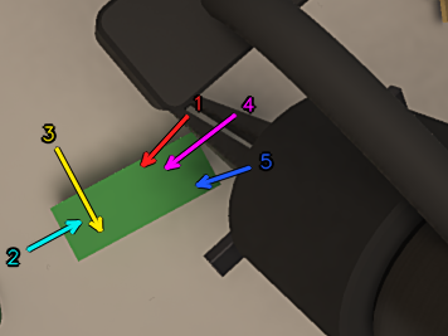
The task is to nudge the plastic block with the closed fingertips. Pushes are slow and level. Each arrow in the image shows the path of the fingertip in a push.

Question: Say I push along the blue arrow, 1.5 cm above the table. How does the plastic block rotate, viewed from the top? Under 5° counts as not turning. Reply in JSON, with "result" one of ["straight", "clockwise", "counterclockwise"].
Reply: {"result": "straight"}
